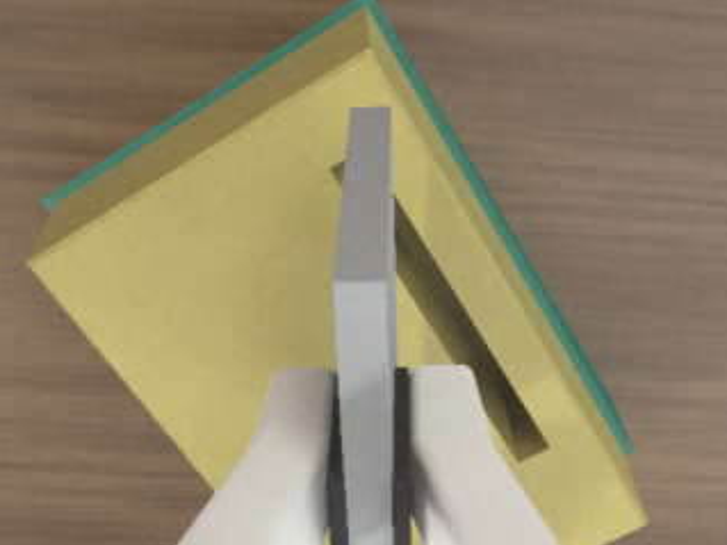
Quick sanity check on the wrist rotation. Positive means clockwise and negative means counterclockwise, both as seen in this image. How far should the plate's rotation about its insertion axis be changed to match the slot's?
-29.1°
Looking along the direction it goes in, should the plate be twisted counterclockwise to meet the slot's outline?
Yes.
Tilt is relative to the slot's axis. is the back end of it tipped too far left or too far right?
left
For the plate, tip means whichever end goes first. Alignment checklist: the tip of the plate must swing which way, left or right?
left
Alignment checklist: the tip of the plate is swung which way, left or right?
right
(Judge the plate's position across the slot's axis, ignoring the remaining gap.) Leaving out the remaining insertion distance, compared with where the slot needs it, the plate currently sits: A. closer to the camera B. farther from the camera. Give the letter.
A
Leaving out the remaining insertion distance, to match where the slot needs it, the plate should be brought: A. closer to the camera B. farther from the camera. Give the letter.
B
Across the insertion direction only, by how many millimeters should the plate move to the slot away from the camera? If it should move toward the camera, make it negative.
+9.0 mm
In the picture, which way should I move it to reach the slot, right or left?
right
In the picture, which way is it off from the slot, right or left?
left
